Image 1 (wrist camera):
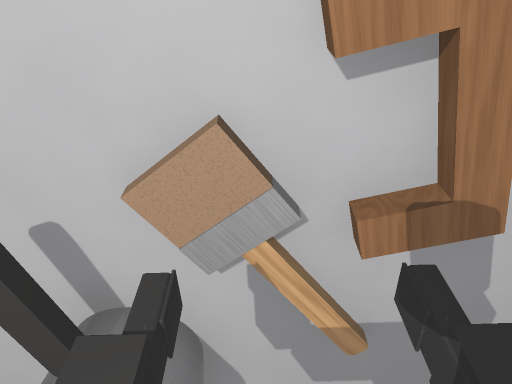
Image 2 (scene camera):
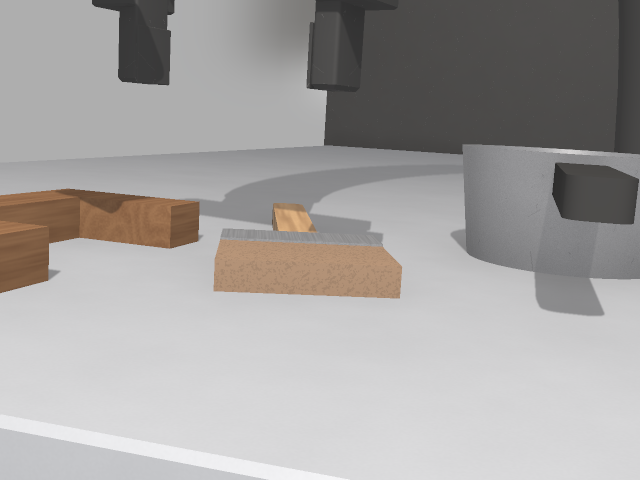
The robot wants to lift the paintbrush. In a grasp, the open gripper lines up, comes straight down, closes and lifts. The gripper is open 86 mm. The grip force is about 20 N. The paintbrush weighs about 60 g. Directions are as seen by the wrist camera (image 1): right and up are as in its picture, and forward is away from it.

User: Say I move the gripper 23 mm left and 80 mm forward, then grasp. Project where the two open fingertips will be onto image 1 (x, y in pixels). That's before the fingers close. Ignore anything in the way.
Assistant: [169, 254] and [310, 249]

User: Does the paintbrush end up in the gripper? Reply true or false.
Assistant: true

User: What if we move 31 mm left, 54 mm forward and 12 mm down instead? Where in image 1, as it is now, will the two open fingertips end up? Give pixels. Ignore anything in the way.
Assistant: [142, 283] and [301, 279]

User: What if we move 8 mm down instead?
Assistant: [180, 308] and [398, 301]

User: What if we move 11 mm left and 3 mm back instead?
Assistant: [149, 289] and [371, 282]

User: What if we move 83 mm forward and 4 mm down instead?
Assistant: [206, 260] and [346, 256]

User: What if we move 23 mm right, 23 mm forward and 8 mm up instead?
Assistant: [240, 258] and [429, 252]

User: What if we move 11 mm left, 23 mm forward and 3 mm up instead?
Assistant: [165, 269] and [353, 263]

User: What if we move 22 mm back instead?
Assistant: [166, 304] and [422, 296]
